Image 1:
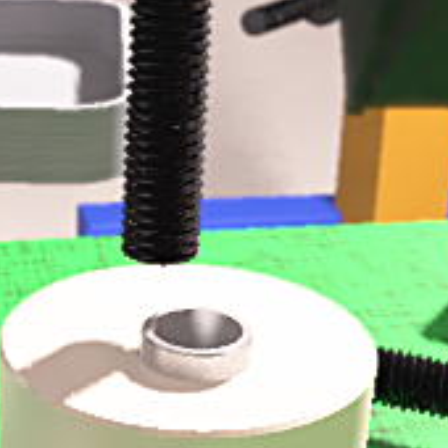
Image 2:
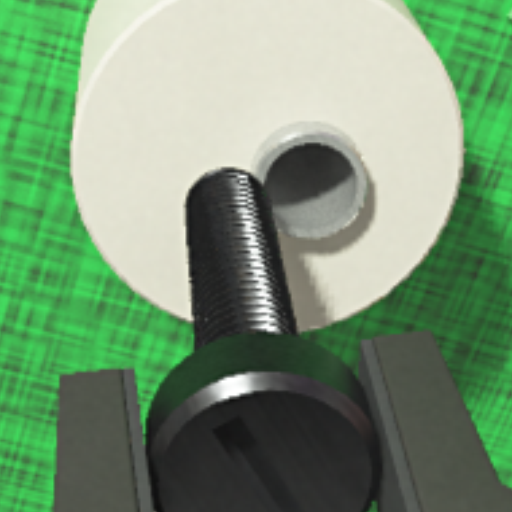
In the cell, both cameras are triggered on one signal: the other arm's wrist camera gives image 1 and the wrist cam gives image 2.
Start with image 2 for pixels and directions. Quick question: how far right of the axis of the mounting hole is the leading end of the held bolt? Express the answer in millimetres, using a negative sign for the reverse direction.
-11.8
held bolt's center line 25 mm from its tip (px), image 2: [238, 289]
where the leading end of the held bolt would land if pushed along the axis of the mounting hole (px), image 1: [157, 296]
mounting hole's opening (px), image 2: [310, 186]
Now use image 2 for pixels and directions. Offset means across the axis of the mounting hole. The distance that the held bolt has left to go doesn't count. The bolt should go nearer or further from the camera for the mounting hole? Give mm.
Further, 3.0 mm.
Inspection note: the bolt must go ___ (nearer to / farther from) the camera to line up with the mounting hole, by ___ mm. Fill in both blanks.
Farther from, 3.0 mm
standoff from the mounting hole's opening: 7.3 mm
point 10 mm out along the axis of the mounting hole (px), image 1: [201, 265]
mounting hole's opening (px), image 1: [197, 328]
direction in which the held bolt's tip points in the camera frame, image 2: [0.00, -0.45, 0.89]
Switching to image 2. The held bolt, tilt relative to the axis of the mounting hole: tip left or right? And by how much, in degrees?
0°
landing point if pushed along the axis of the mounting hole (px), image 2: [224, 185]
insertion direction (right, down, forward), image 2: [0.00, -0.45, 0.89]
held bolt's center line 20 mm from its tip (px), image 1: [165, 124]
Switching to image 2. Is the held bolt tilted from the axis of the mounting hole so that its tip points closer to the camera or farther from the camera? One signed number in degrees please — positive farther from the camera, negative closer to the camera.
0
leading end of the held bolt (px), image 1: [159, 252]
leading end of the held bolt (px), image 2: [227, 205]
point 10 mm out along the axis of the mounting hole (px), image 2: [318, 215]
